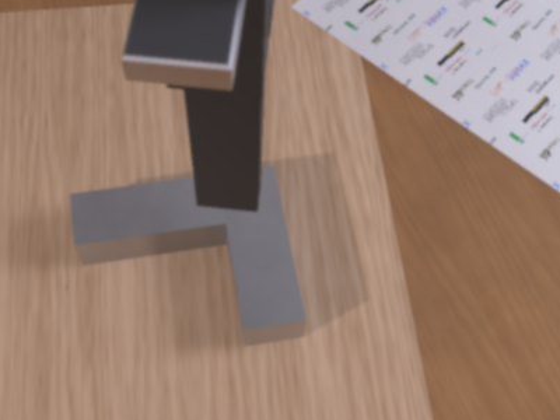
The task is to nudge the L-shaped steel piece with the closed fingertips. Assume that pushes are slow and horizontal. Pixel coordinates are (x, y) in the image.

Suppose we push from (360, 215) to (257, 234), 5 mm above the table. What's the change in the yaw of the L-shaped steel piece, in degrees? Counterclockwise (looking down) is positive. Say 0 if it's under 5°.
0
